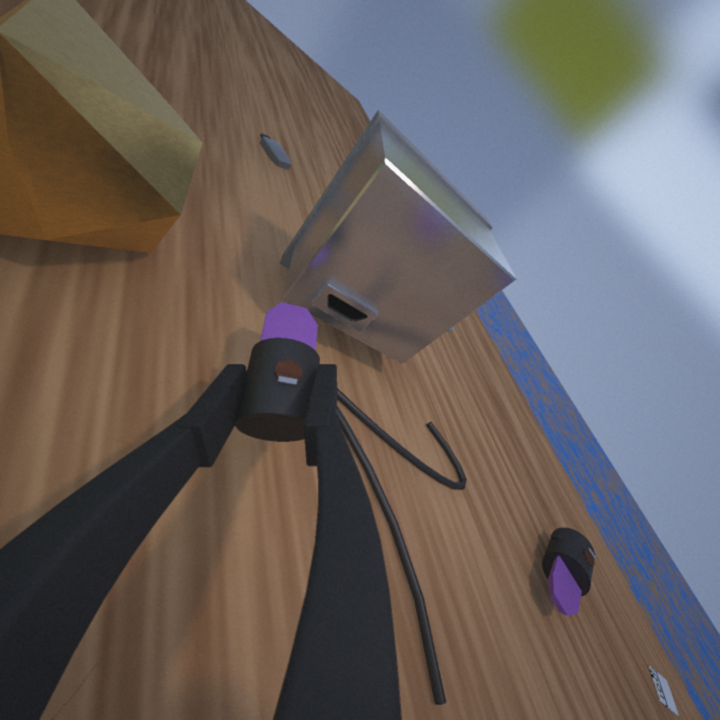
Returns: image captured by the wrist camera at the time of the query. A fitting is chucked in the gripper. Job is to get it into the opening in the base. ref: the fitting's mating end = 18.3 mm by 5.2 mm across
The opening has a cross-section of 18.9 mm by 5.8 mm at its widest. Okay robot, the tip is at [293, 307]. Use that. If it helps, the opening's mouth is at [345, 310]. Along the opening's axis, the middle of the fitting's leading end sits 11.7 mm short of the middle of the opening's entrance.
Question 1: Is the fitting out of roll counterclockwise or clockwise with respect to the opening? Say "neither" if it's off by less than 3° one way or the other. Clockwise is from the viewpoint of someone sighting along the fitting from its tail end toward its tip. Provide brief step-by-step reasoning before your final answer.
Across its tip, its midline runs from [280, 304] to [306, 310]
Matched to the opening, that would run from [281, 302] to [304, 312]
So it's rolled about 16° counterclockwise
Answer: counterclockwise

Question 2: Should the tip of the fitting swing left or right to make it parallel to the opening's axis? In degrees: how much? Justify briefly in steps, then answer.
Tip at [293, 307]
30 mm back along its center line: [283, 376]
If it were straight, that would be at [280, 369]
The difference has a component of 2.9 px right
At about 3.25 px/mm, that's 2.9 / 3.25 = 0.9 mm
Its tail end leans asin(0.9 / 30) = 2° that way, so its tip points left
Answer: 2° right

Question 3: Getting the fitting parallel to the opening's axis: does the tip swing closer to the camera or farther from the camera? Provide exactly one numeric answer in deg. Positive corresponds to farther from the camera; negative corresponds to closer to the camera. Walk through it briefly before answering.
If it were straight, the fitting would be seen about 41° from end-on
It's seen about 47° from end-on
Its tail end leans 47 - 41 = 6° farther from the camera, so its tip points closer to the camera
Answer: 6

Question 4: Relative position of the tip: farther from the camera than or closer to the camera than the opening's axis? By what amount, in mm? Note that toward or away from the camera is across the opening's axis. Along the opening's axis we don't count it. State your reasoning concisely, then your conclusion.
Tip at [293, 307], opening at [345, 310]
Gap along the axis ≈ 11.7 mm
Pushed straight in, it lands at [297, 288]
Its miss has a component of 14.4 px closer to the camera
Scale that way ≈ 1.94 px/mm
Offset = 14.4 / 1.94 = 7.4 mm
Answer: 7.4 mm closer

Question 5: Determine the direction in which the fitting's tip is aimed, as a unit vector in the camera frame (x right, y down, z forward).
[-0.01, -0.82, 0.57]

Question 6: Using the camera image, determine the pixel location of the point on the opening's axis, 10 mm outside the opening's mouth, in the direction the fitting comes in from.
[344, 326]
